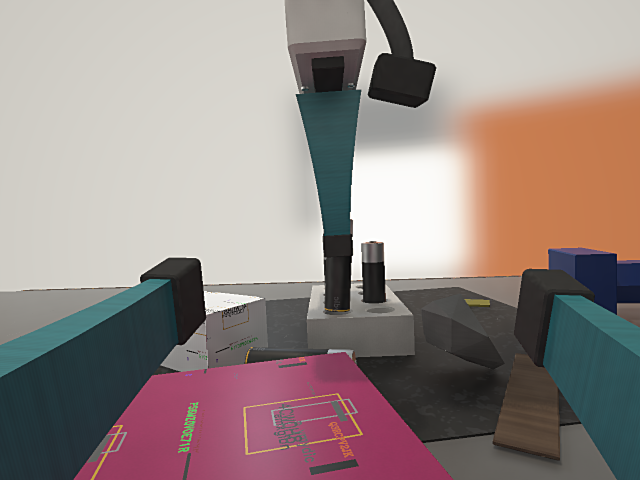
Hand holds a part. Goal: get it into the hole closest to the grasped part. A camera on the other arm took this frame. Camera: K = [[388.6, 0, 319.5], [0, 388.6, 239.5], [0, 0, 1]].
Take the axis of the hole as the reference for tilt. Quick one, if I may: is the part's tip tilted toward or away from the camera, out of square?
Toward
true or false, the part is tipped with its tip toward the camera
true
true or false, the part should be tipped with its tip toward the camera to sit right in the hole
false
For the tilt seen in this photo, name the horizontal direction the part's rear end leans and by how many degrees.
Right, 5°
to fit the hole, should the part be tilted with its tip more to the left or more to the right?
right
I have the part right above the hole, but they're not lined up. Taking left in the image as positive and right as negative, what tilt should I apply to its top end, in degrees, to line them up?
5°
